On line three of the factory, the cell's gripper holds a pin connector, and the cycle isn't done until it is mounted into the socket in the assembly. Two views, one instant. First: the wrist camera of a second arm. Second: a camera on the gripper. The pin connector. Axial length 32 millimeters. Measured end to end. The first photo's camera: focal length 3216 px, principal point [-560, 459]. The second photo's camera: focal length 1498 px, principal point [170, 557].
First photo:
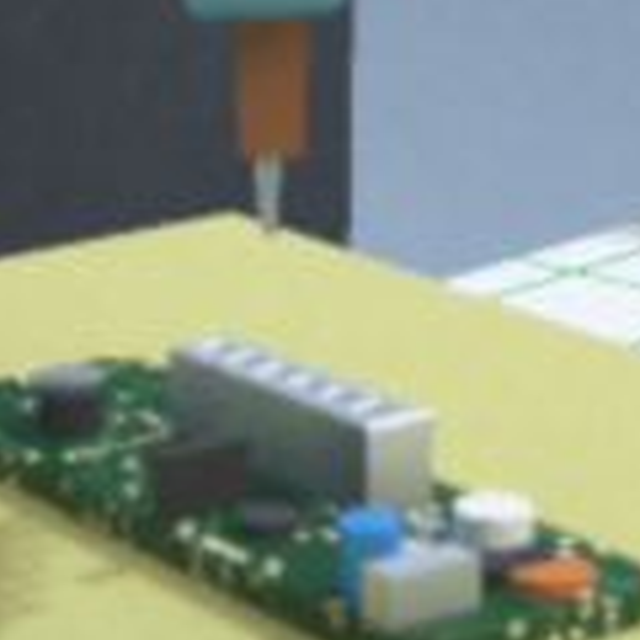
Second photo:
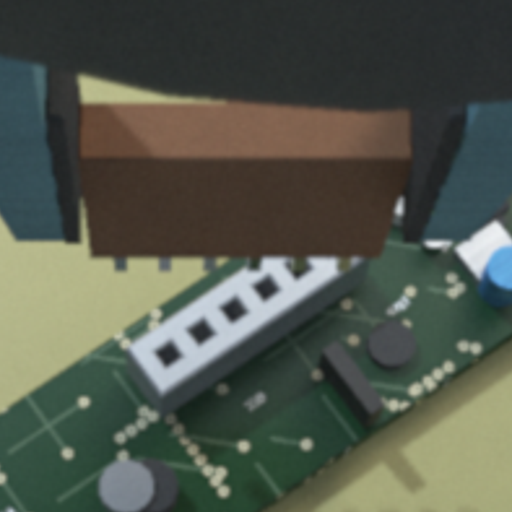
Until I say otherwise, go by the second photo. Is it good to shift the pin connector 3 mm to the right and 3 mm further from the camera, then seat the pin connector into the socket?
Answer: Not yet. Turn the pin connector 35° anticlockwise, as seen from its back end. Then make that move, and guide it straight in.
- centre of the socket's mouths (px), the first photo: [295, 376]
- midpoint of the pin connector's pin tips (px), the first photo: [266, 202]
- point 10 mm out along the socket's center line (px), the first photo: [296, 282]
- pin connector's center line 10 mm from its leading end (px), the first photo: [267, 106]
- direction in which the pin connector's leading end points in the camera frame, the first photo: [0.07, 0.94, 0.32]
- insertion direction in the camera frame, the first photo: [0.08, 0.94, 0.32]
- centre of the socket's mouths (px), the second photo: [250, 298]
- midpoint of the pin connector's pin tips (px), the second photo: [231, 264]
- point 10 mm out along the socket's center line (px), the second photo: [254, 267]
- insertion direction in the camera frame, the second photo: [0.00, 0.21, 0.98]
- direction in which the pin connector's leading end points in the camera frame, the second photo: [0.00, 0.21, 0.98]
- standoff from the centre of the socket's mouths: 18 mm
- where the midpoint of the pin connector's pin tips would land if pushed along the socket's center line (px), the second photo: [226, 320]
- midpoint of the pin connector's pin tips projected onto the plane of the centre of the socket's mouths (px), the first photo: [265, 368]
